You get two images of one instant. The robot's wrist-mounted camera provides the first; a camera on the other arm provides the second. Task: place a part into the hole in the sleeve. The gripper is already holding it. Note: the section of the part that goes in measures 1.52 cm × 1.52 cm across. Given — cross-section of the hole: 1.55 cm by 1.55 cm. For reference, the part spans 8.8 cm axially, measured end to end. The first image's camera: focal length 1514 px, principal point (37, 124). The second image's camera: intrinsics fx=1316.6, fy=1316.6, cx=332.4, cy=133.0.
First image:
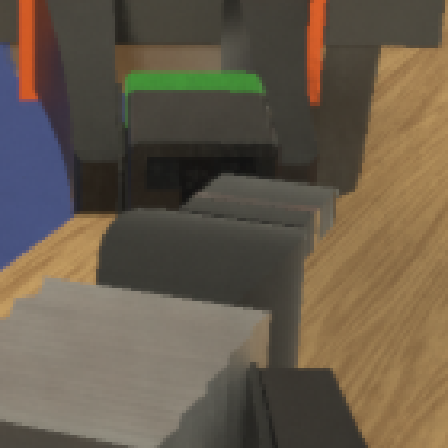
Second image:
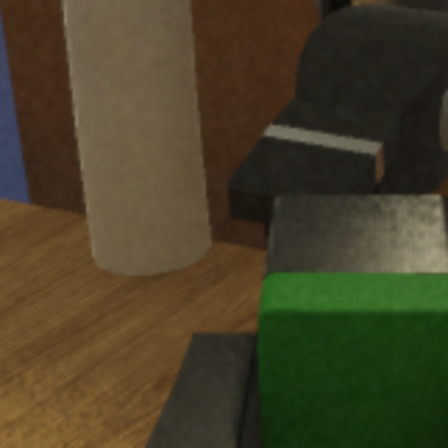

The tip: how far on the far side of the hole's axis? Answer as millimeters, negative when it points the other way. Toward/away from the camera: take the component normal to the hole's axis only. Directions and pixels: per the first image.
2.5
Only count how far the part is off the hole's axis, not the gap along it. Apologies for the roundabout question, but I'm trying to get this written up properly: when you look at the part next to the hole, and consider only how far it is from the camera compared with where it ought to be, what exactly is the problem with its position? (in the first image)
It's too far from the camera
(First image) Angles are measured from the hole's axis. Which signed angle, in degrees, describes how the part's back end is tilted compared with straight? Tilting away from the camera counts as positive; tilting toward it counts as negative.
-15°
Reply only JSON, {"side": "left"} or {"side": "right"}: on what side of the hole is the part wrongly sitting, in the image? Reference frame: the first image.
{"side": "right"}
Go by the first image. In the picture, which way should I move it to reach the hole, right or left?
left
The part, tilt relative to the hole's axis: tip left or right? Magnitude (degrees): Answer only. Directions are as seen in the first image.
right, 17 deg
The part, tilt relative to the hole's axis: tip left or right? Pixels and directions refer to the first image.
right
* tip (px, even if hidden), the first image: (276, 235)
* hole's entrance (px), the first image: (202, 208)
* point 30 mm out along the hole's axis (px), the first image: (219, 318)
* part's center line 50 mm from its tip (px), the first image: (162, 358)
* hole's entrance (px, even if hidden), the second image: (362, 271)
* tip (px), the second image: (286, 246)
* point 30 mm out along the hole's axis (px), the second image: (362, 166)
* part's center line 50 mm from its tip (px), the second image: (415, 53)
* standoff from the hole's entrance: 7.0 mm
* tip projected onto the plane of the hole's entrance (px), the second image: (283, 274)
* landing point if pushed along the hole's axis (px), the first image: (270, 212)
